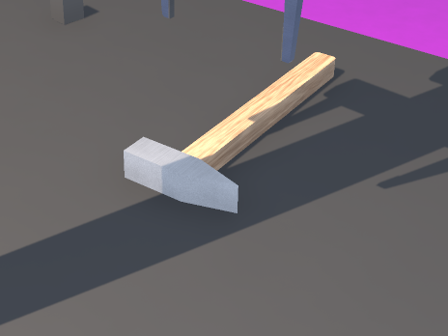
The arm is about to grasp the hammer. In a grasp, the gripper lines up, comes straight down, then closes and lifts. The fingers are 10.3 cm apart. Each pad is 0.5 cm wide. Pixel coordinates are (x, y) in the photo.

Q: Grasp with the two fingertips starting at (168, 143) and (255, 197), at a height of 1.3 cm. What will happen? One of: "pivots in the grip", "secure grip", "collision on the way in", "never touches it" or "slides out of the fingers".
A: secure grip
